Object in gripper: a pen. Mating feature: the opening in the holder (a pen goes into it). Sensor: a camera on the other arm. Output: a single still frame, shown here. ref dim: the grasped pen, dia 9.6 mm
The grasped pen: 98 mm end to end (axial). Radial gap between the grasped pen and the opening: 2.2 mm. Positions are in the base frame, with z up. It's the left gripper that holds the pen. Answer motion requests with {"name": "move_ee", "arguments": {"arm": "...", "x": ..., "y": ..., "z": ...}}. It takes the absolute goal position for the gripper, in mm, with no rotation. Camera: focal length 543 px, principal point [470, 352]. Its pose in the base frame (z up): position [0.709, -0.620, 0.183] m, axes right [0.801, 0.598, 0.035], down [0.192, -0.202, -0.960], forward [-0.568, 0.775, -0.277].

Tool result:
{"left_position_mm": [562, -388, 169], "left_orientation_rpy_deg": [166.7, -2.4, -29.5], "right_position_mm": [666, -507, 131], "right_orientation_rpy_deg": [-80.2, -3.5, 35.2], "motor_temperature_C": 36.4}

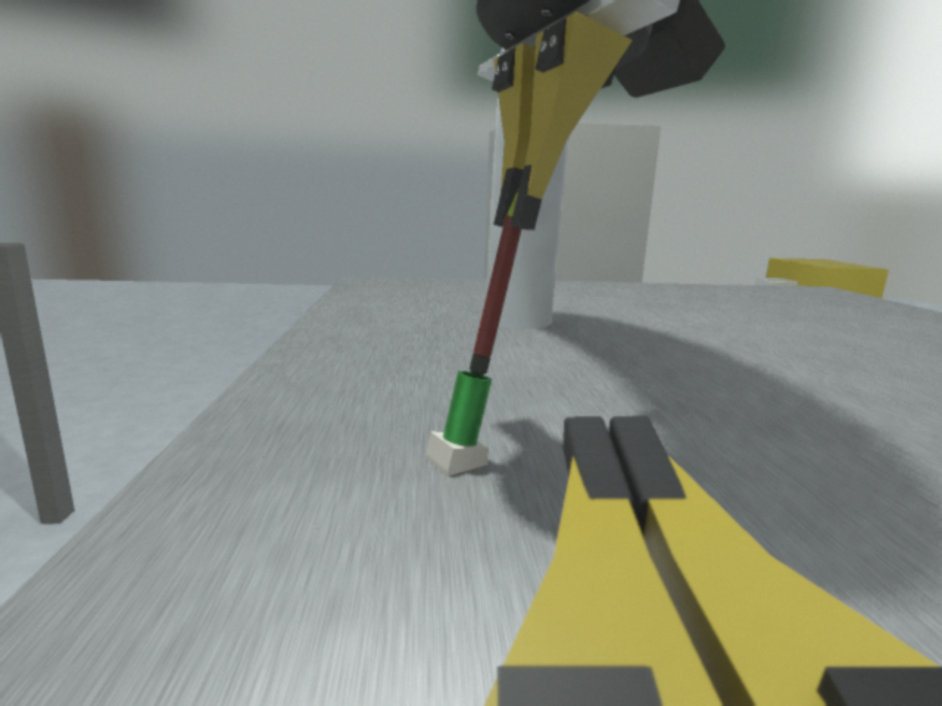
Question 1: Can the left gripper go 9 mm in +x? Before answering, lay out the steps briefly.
Now at [562, -388, 169]
Move by [9, 0, 0]
x: 562 + 9 = 571
y: -388 + 0 = -388
z: 169 + 0 = 169
=> {"name": "move_ee", "arguments": {"arm": "left", "x": 571, "y": -388, "z": 169}}
